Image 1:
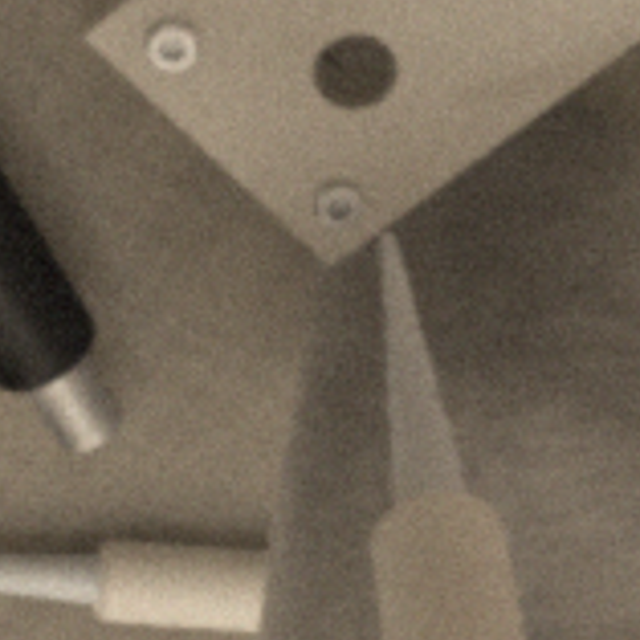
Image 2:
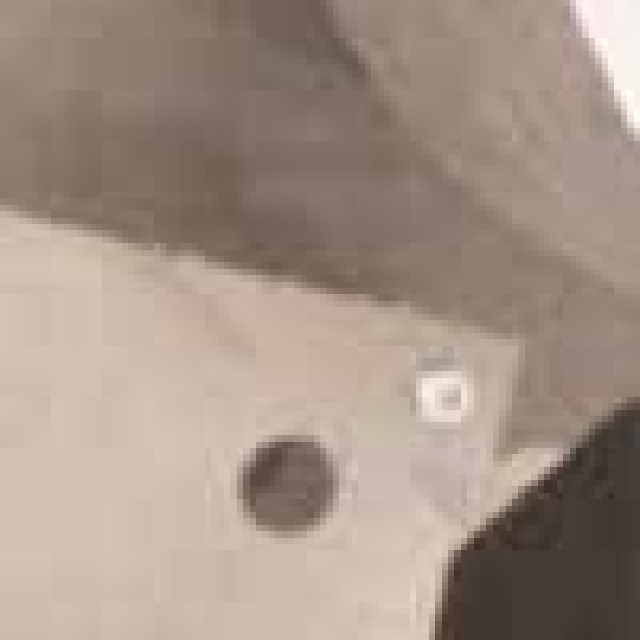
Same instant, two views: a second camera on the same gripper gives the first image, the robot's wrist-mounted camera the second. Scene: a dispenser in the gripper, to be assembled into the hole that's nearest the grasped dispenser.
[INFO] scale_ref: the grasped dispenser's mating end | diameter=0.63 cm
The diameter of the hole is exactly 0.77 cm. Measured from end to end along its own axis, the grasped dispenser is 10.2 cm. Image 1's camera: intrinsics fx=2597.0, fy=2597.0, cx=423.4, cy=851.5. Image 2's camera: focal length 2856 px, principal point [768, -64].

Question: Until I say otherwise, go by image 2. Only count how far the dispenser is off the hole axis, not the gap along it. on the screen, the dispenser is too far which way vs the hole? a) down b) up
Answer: b
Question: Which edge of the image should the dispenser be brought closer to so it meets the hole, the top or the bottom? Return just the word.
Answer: bottom
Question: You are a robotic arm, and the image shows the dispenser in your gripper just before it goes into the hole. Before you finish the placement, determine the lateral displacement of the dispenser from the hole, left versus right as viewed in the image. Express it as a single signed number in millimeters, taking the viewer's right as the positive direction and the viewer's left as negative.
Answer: +3.6 mm
